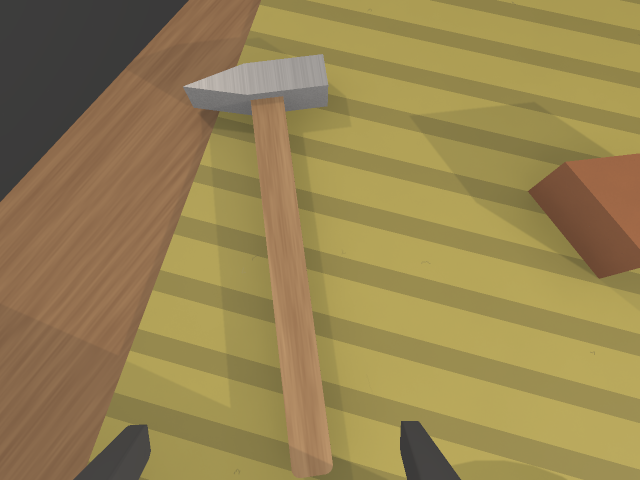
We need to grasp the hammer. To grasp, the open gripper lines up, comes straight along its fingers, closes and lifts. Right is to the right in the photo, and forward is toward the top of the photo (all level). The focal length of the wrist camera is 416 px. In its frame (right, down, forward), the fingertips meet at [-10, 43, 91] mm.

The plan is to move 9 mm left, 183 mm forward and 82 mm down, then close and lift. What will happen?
The fingers miss it, and close on air.

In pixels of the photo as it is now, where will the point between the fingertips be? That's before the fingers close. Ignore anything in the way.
[283, 28]

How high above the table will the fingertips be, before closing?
74 mm

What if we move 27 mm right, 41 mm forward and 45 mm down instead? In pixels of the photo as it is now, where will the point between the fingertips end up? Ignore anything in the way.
[369, 285]

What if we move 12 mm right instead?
[331, 436]

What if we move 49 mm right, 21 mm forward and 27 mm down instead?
[452, 342]

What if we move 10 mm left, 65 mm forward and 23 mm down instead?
[257, 197]

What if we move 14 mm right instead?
[340, 436]

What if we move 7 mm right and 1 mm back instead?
[305, 439]
